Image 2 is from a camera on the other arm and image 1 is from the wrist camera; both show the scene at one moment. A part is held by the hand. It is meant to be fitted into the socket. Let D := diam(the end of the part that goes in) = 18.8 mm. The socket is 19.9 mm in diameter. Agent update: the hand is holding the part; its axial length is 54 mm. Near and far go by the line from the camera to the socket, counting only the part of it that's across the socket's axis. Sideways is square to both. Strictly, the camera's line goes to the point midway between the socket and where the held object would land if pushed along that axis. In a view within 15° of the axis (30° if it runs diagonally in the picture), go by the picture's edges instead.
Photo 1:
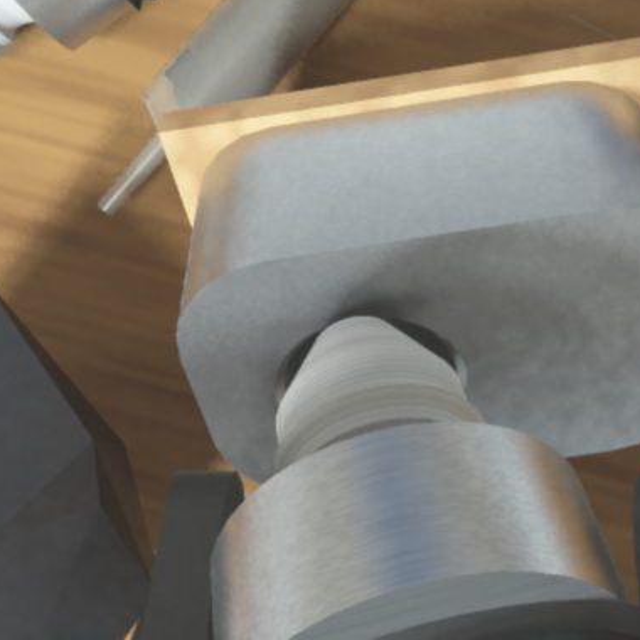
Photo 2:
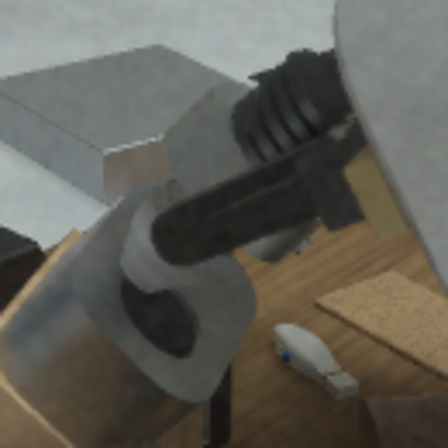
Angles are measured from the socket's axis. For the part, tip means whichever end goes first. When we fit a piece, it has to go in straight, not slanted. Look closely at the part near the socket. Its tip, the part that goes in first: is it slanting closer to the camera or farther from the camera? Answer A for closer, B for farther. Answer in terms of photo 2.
A
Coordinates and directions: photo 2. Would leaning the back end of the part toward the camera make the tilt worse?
No
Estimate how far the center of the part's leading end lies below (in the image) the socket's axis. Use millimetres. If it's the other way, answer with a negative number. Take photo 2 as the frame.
-9
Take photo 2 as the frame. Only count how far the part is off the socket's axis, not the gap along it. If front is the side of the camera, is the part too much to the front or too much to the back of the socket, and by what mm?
Too much to the front, 1 mm.
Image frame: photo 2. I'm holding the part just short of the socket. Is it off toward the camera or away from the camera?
It's off toward the camera.
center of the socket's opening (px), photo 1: [371, 386]
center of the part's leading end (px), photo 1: [356, 348]
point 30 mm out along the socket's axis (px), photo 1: [385, 632]
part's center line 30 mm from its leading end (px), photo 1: [414, 601]
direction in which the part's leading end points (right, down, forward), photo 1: [-0.21, -0.62, 0.76]
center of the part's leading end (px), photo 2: [137, 273]
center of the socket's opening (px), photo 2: [162, 313]
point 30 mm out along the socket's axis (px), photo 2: [261, 226]
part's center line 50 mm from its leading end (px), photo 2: [320, 109]
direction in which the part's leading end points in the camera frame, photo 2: [-0.72, 0.55, 0.42]
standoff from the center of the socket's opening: 3 mm
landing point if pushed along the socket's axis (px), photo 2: [128, 282]
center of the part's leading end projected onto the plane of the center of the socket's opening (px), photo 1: [355, 329]
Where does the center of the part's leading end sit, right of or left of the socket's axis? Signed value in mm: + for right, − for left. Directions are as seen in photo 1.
-1
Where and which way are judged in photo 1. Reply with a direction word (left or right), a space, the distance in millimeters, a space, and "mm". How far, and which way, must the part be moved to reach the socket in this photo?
right 1 mm
